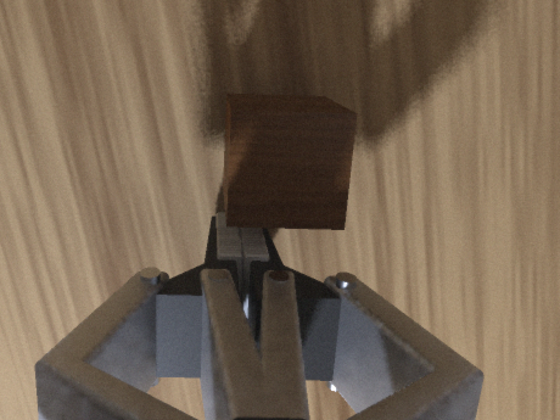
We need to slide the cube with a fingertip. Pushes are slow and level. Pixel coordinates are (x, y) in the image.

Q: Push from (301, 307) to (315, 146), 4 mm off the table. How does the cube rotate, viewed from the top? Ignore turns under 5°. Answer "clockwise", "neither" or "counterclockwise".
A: counterclockwise
